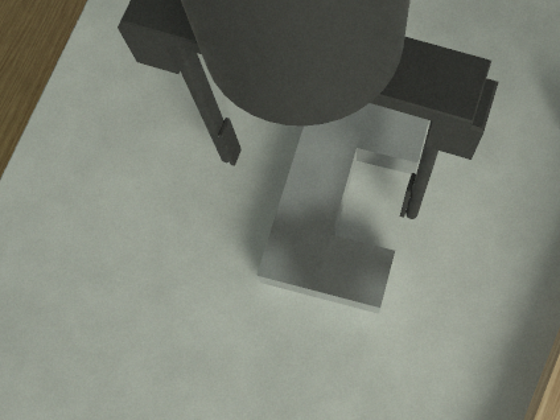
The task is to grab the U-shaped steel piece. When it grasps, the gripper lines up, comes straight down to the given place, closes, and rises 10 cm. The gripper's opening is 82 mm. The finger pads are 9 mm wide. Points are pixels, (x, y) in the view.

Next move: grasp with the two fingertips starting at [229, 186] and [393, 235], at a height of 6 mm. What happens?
It's held firmly, and lifts cleanly.
